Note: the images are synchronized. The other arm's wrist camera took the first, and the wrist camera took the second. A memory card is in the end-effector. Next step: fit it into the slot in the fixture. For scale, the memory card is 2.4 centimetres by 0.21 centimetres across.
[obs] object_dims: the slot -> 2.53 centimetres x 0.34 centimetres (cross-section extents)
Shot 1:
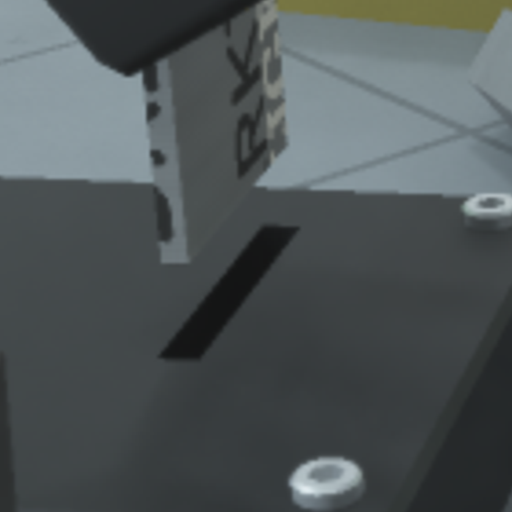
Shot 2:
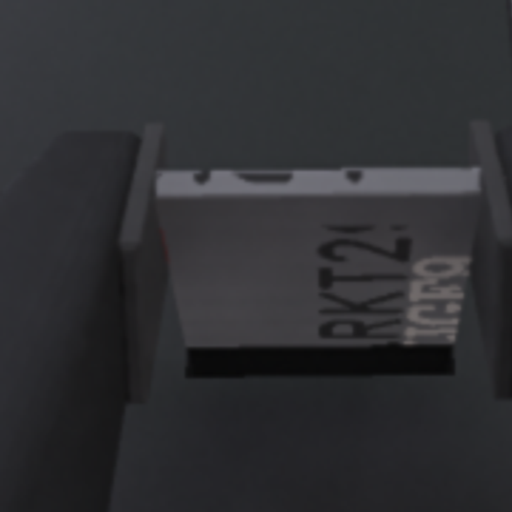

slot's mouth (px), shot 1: (232, 289)
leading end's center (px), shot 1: (228, 203)
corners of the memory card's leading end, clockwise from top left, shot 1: (264, 146), (288, 147), (188, 266), (161, 265)
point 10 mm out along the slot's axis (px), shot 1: (221, 172)
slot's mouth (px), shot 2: (320, 359)
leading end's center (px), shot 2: (319, 334)
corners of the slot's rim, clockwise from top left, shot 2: (186, 343), (453, 340), (455, 375), (185, 378)
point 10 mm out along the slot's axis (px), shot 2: (319, 321)
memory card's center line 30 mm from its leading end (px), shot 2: (318, 193)
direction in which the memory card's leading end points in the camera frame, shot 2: [0.01, 0.57, 0.82]
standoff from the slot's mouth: 7 mm
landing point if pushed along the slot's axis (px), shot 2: (320, 362)
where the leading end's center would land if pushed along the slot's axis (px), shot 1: (236, 289)
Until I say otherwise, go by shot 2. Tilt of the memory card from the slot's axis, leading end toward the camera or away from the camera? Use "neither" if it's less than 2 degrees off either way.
neither
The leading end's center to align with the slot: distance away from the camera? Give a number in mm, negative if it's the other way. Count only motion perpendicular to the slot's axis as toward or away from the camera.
0
